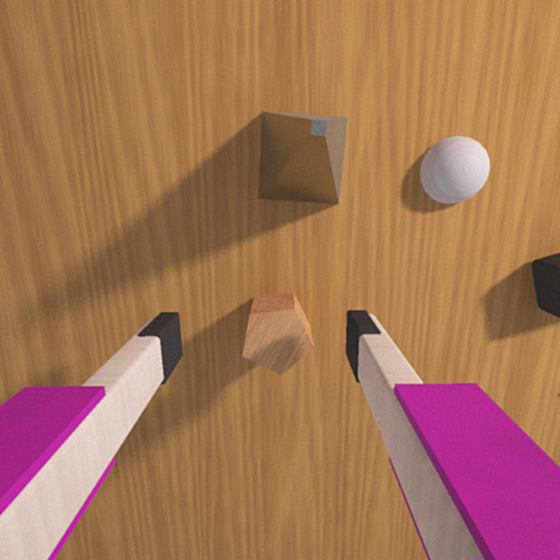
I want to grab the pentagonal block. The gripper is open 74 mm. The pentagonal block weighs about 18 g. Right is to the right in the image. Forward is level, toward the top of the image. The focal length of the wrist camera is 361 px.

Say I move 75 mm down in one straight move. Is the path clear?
No
